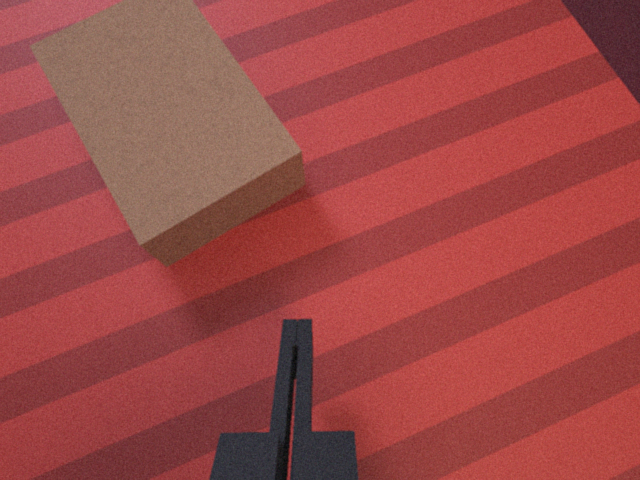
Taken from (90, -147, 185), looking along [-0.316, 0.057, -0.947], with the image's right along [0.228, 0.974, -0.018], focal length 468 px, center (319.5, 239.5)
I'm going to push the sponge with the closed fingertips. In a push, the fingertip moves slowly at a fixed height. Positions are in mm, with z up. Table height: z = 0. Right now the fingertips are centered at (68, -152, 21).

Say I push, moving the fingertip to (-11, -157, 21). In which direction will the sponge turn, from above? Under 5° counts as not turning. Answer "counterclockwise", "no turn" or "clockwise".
counterclockwise
